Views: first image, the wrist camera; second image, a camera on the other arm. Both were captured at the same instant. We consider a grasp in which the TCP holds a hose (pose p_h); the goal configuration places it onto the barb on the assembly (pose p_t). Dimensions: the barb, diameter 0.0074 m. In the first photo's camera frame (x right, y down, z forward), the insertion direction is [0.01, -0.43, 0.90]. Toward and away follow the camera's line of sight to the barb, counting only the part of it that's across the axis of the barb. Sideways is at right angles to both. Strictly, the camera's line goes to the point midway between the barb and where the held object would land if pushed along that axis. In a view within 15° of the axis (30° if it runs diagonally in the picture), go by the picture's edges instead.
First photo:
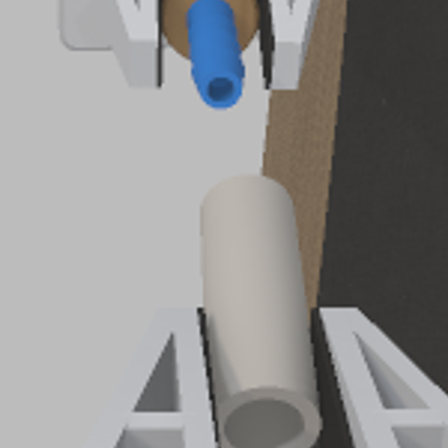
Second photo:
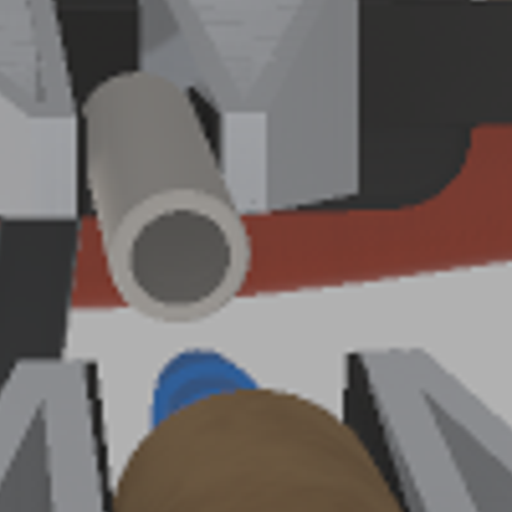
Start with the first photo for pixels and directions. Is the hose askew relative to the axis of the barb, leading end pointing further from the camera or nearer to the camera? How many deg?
Nearer, 7.0°
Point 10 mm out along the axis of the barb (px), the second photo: [184, 353]

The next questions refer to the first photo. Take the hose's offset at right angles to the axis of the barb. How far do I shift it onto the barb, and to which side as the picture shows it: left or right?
0.9 mm to the left

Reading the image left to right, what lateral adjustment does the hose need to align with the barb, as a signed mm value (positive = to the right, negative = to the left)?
-0.9 mm
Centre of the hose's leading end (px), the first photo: [246, 211]
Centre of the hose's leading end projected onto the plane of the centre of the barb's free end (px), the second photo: [220, 349]
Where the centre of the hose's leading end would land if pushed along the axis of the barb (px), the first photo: [230, 108]
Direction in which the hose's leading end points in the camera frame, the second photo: [0.02, 0.23, -0.97]
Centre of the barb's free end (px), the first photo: [220, 89]

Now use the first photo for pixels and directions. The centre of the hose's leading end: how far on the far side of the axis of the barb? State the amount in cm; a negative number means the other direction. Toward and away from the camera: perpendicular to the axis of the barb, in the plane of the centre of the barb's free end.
+0.30

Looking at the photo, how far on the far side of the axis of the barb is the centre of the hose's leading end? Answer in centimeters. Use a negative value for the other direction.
+0.30
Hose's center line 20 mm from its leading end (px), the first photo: [256, 325]
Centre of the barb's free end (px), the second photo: [198, 391]
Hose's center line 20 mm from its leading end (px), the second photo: [154, 179]

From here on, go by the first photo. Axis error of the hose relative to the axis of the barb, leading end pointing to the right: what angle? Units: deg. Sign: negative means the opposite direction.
+2.3

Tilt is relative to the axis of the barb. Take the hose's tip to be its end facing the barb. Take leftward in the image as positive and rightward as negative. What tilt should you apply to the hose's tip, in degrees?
2.3°
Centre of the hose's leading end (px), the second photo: [180, 258]
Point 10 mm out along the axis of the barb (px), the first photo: [225, 121]

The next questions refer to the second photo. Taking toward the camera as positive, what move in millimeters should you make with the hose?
-2.1 mm

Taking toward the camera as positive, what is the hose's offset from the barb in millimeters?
2.1 mm
